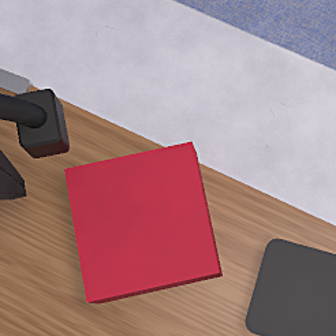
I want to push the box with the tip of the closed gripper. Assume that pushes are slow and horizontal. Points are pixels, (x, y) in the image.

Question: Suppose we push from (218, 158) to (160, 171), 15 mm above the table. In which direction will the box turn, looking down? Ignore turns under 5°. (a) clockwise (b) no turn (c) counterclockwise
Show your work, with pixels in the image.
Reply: In the image, it goes mostly left.
The center of mass is at (145, 223).
The push's line passes above the center of mass.
Pushing left, above the center of mass, turns it counterclockwise.
Answer: c
